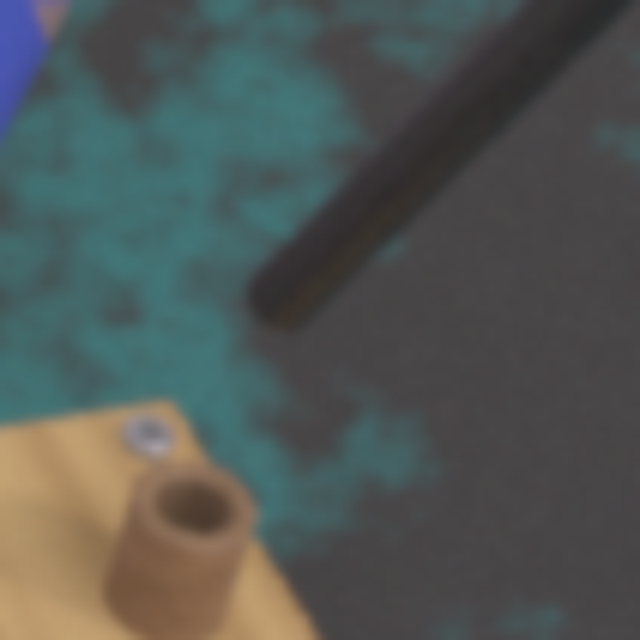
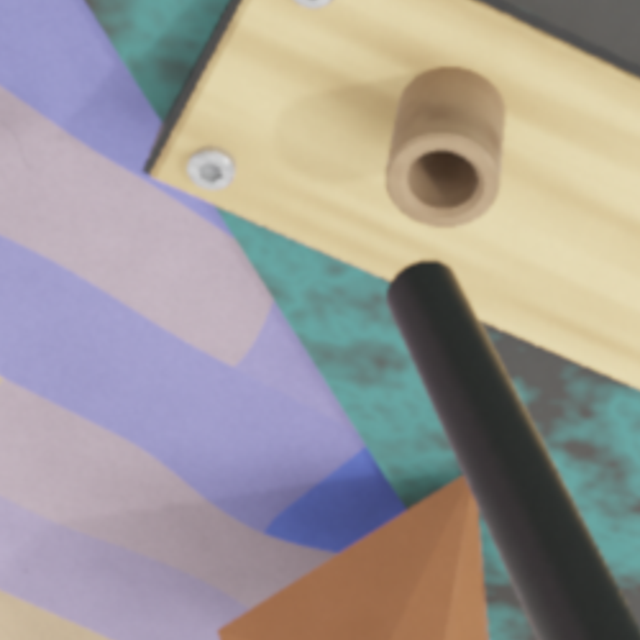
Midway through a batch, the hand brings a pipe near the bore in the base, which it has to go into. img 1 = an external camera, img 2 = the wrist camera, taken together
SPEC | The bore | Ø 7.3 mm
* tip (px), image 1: (276, 302)
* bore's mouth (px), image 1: (194, 501)
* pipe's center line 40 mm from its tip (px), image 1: (526, 54)
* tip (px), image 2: (422, 291)
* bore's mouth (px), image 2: (442, 183)
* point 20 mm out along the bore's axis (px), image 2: (424, 311)
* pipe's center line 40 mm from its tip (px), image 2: (580, 616)
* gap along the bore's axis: 22.4 mm
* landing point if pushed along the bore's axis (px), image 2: (442, 148)
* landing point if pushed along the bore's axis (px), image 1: (222, 481)
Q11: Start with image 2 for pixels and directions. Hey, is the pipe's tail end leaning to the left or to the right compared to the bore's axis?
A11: right
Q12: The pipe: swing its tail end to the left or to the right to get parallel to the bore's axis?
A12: left
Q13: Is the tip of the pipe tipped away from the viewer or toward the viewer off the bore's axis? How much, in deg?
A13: away, 6.3°
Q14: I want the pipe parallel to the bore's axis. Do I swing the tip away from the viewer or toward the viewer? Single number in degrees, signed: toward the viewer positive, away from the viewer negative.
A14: 6.3
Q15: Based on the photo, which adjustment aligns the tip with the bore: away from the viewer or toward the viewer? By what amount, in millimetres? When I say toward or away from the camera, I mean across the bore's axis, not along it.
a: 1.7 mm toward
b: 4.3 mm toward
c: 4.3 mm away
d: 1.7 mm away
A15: c
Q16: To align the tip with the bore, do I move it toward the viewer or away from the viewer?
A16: away
